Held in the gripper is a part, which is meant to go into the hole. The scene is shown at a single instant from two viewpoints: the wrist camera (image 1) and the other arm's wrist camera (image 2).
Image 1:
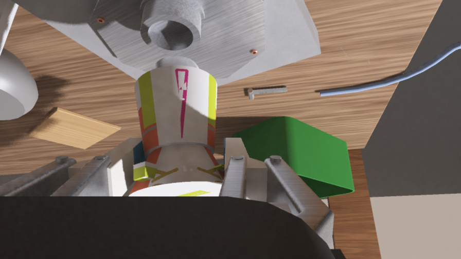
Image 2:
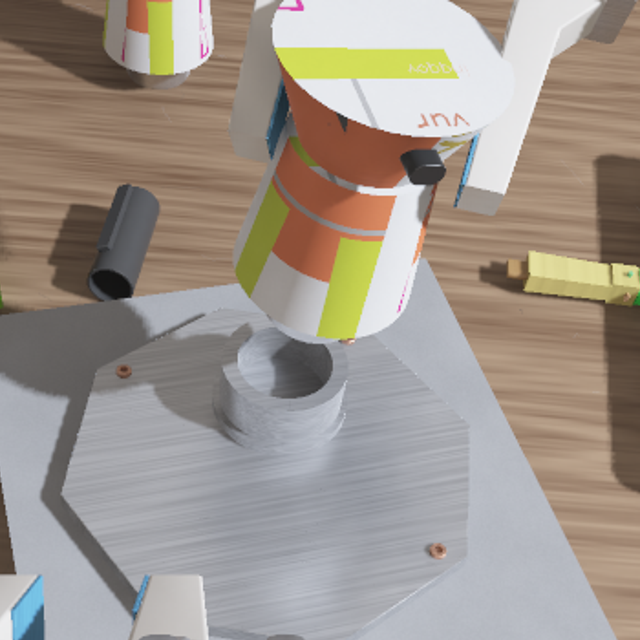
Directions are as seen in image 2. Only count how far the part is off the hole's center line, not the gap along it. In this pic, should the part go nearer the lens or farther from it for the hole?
Farther

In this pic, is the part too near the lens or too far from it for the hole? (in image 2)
Too near

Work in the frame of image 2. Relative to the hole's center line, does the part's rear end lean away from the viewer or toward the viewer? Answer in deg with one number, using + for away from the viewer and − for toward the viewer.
-1

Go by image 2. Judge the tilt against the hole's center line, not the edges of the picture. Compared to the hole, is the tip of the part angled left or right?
Left.

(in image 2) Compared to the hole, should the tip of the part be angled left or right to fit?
Right.
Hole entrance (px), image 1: (170, 36)
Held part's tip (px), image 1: (175, 69)
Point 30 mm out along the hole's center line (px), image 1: (167, 77)
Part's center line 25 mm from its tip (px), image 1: (177, 106)
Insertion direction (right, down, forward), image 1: [0.00, -0.92, 0.40]
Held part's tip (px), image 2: (310, 306)
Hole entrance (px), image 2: (285, 361)
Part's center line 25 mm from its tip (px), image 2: (333, 235)
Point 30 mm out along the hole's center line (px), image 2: (297, 283)
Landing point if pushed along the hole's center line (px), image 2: (299, 367)
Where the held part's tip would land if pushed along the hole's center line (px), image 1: (178, 37)

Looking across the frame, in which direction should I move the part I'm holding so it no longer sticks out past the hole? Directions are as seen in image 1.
To the left.

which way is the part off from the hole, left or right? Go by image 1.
right
